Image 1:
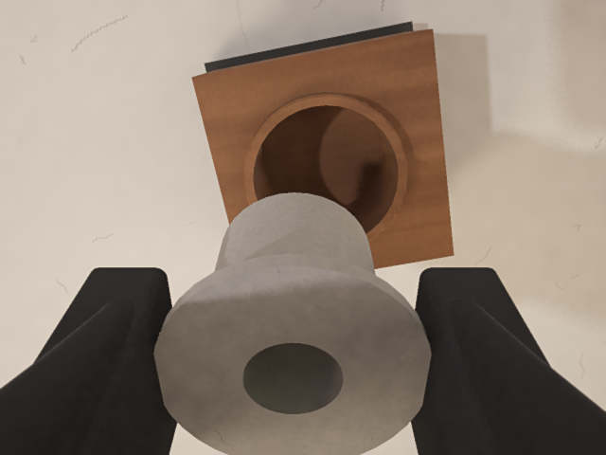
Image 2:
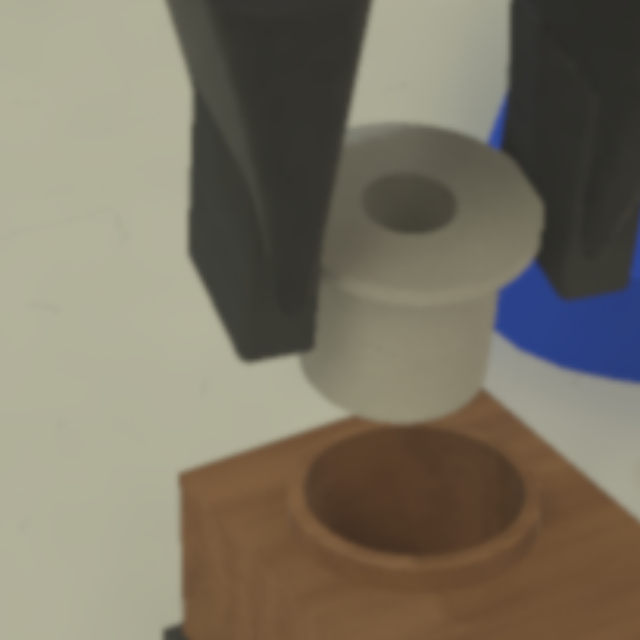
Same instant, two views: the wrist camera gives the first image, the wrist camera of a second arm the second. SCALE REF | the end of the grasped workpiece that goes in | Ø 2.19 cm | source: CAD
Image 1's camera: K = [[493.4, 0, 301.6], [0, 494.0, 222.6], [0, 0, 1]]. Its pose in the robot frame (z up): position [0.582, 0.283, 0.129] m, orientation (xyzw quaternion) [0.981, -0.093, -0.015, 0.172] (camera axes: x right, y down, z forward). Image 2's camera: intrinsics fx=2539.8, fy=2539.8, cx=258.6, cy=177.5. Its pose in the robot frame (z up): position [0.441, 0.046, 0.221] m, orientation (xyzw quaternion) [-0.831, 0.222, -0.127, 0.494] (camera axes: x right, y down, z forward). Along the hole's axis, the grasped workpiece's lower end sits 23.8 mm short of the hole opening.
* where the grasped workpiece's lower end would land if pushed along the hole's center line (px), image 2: (389, 524)
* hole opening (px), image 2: (414, 488)
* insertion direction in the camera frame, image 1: [0.00, -0.34, 0.94]
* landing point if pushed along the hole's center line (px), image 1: (296, 208)
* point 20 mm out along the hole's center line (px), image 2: (417, 350)

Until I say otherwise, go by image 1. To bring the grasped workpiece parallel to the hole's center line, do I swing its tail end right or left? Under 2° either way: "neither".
neither

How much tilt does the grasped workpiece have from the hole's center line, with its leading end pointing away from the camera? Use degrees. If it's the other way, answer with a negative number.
-10.0

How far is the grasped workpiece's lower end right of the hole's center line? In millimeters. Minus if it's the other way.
-5.9

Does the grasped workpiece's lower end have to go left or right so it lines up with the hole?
right
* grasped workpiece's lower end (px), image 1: (295, 259)
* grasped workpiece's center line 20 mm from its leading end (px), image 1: (293, 361)

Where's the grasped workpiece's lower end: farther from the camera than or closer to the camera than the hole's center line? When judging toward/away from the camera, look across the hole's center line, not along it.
farther

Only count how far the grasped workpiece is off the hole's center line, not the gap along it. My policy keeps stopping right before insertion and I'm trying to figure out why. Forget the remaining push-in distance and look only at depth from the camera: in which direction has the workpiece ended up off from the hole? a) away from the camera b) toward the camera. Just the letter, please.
a
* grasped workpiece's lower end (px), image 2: (393, 356)
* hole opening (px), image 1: (325, 179)
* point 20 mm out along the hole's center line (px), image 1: (332, 214)

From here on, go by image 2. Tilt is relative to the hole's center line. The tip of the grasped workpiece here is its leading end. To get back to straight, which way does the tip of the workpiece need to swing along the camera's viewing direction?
Toward the camera

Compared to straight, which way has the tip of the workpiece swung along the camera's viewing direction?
Away from the camera
